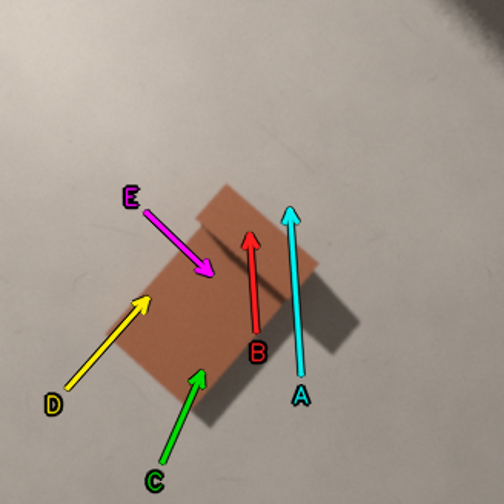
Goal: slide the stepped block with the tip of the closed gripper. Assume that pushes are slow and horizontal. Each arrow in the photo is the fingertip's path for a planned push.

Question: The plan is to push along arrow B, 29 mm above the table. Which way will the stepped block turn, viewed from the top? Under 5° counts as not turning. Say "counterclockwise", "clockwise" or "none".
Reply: counterclockwise
